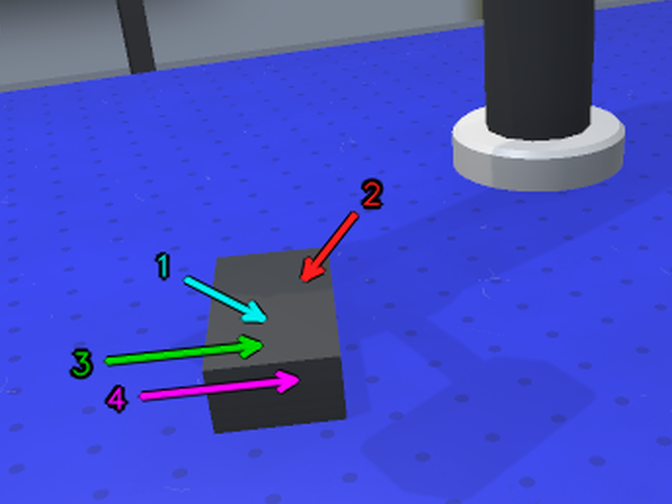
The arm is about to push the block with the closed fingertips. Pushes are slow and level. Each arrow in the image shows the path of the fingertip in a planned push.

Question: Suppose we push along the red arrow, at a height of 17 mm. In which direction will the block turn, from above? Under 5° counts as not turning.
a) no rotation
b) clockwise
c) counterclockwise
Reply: a
